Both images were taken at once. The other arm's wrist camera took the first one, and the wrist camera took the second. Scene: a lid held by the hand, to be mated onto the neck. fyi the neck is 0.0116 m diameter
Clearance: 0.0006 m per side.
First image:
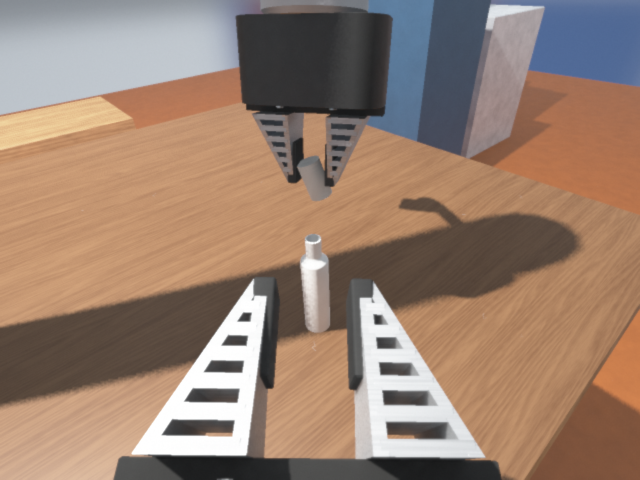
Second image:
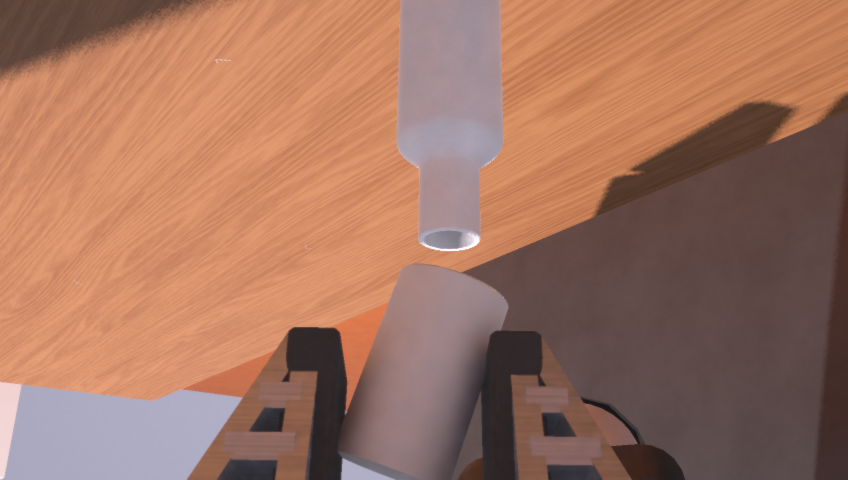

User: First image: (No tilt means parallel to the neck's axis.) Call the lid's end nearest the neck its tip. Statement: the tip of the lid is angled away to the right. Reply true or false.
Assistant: true
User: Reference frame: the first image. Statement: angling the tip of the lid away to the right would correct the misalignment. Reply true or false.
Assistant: false
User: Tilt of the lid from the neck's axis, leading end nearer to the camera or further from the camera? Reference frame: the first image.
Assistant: Nearer
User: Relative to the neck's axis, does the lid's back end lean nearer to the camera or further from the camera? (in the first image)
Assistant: Further
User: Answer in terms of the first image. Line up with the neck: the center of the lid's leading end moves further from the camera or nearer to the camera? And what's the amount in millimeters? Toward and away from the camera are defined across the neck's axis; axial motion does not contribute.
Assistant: Nearer, 28 mm
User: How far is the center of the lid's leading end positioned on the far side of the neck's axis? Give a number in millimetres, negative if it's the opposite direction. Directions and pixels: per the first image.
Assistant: 28
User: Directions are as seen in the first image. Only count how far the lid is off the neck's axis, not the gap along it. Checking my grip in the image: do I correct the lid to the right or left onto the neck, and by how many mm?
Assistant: Left, 8 mm
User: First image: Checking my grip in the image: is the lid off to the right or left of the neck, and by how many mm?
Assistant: Right, 8 mm
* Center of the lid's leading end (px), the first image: [321, 195]
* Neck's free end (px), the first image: [312, 238]
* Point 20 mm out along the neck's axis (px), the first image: [311, 214]
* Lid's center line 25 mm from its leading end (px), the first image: [309, 164]
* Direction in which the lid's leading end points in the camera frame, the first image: [0.35, 0.79, 0.51]
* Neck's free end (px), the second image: [449, 240]
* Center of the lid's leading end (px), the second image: [454, 288]
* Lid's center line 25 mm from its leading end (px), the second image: [395, 453]
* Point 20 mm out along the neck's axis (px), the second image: [448, 345]
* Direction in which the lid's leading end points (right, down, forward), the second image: [0.33, -0.88, 0.33]
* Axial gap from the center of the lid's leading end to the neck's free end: 19 mm
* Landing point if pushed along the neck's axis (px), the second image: [455, 172]
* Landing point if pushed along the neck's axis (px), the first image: [322, 216]
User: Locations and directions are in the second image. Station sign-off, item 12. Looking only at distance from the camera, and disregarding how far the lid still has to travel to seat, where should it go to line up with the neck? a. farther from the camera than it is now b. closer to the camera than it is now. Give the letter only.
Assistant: a
